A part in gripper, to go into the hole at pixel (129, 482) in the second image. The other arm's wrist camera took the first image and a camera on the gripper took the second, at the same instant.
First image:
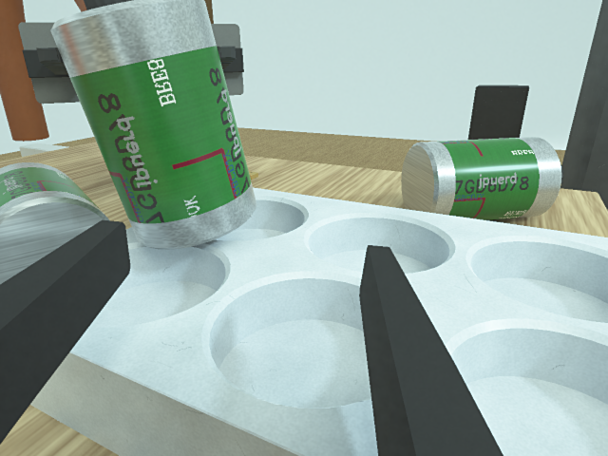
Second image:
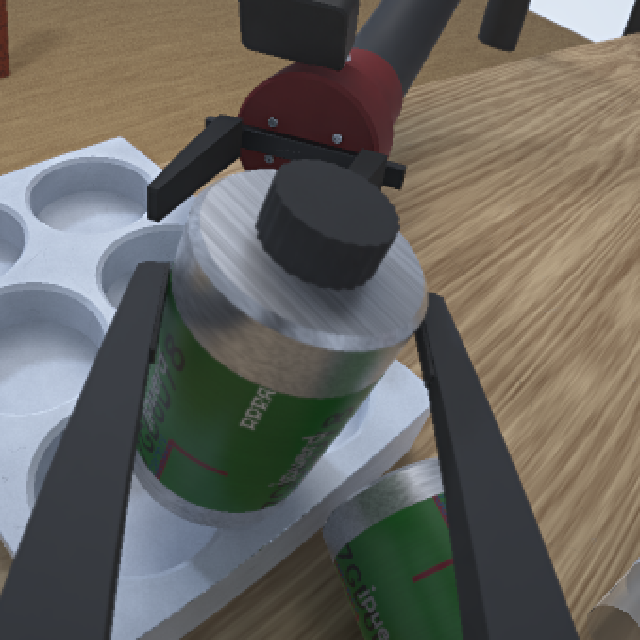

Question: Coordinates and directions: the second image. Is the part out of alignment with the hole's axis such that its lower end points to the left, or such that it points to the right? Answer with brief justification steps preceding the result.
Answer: Lower end at [213, 448]
50 mm back along its center line: [263, 350]
If it were straight, that would be at [226, 343]
The difference has a component of 36.4 px to the right
At about 3.95 px/mm, that's 36.4 / 3.95 = 9.2 mm
Its top leans asin(9.2 / 50) = 11° that way, so its lower end points to the left
Final answer: left
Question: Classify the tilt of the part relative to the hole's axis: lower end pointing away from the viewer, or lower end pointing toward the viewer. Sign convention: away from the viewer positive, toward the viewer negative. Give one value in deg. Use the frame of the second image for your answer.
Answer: 1
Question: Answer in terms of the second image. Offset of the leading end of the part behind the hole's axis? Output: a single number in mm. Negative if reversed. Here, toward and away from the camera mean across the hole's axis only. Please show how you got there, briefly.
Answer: The second image: lower end at [213, 448], hole at [129, 482]
The first image: lower end at [198, 220], hole at [245, 214]
Let g be the gap along the axis, d the offset away from the second image's camera, and s the offset to the right in the second image
s ≈ 25.6 mm
In the second image it looks 8.4 mm out along the axis: 0.48 g + 0.87 d - 0.12 s = 8.4
In the first image it looks -1.4 mm out along the axis: 0.94 g - 0.34 d - 0.1 s = -1.4
Solving: g = 5.0 mm, d = 10.4 mm
Final answer: 10.4
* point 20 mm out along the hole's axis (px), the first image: [243, 176]
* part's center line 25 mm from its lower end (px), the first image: [181, 169]
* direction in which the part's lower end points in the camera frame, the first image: [0.19, 0.88, 0.43]
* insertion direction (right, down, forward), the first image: [0.02, 0.92, 0.39]
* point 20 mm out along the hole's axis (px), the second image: [126, 448]
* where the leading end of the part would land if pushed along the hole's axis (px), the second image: [212, 456]
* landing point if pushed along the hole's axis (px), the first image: [200, 230]
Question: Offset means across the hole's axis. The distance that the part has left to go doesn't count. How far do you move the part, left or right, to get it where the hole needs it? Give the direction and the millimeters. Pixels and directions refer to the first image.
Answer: 22.6 mm right
